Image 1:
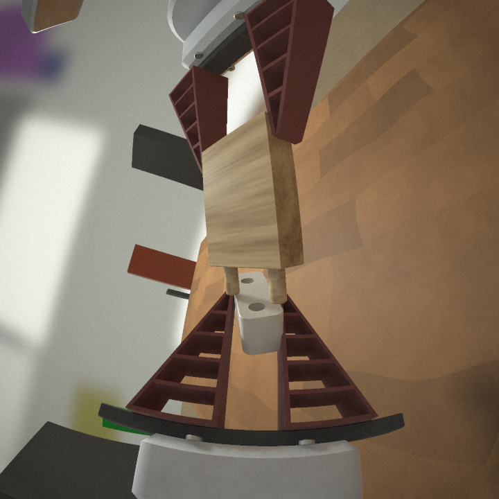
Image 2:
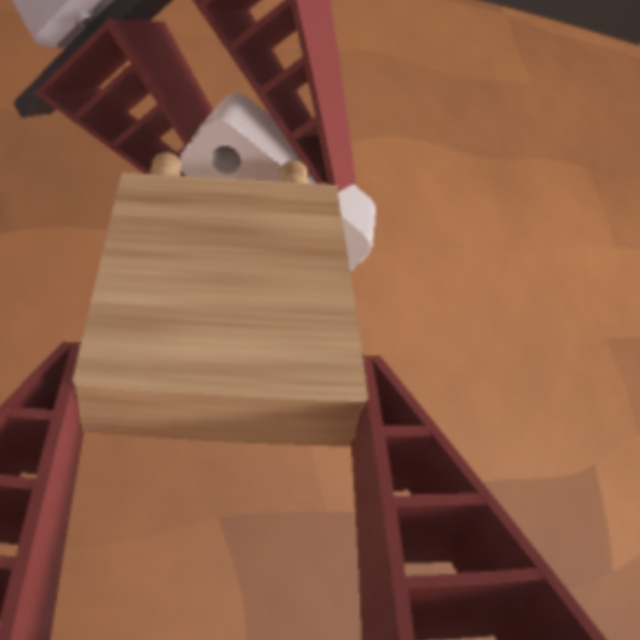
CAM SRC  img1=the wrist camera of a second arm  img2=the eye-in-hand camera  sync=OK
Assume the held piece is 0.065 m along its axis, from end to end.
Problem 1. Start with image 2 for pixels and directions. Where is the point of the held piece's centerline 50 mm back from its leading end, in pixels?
(222, 342)
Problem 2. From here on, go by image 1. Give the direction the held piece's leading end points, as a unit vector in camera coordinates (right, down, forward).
[0.08, 1.00, 0.03]
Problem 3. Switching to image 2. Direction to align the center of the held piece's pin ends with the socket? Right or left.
right
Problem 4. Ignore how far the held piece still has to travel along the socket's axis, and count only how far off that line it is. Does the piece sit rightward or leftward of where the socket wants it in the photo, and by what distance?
Leftward, 11.2 mm
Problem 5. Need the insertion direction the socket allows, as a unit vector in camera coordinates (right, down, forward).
[0.25, -0.47, 0.85]
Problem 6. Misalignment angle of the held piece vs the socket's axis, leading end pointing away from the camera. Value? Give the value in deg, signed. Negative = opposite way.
-5
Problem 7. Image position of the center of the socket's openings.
(273, 198)
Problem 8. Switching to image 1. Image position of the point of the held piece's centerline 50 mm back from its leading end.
(242, 170)
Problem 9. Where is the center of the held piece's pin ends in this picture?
(253, 297)
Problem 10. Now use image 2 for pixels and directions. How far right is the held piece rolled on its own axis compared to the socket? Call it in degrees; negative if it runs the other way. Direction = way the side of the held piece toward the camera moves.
-33
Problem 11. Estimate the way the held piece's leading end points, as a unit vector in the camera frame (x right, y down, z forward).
[0.06, -0.61, 0.79]
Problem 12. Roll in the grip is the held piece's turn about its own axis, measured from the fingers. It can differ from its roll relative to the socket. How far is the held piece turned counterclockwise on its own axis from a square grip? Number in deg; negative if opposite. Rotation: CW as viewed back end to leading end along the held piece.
-1
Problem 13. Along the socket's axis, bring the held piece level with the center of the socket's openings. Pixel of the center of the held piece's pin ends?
(233, 160)
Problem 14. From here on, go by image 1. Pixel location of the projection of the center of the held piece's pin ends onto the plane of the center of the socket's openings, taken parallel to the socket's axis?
(253, 305)
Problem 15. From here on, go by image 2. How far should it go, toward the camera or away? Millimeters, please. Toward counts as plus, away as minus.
-4.3 mm
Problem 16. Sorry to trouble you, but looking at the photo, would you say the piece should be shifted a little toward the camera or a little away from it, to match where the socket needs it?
away
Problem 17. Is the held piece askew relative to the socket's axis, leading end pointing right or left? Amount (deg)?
left, 14°
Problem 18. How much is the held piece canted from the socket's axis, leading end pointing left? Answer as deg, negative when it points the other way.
14
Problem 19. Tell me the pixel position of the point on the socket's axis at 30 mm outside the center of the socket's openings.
(246, 270)
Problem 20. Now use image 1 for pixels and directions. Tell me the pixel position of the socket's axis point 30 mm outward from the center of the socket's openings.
(247, 225)
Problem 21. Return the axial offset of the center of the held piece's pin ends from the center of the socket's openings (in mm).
3.4 mm
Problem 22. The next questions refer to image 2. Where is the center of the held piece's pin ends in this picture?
(229, 167)
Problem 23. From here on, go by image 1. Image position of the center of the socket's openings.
(251, 292)
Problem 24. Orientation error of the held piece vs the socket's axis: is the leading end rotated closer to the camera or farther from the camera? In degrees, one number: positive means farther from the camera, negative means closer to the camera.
-14
